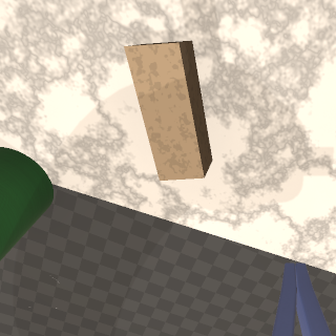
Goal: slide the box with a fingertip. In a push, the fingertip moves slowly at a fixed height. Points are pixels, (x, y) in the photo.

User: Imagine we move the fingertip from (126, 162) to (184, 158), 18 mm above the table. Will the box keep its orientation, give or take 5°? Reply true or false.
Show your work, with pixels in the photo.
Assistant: In the photo, it goes mostly right.
The center of mass is at (175, 112).
The push's line passes below the center of mass.
Pushing right, below the center of mass, turns it counterclockwise.
Answer: false
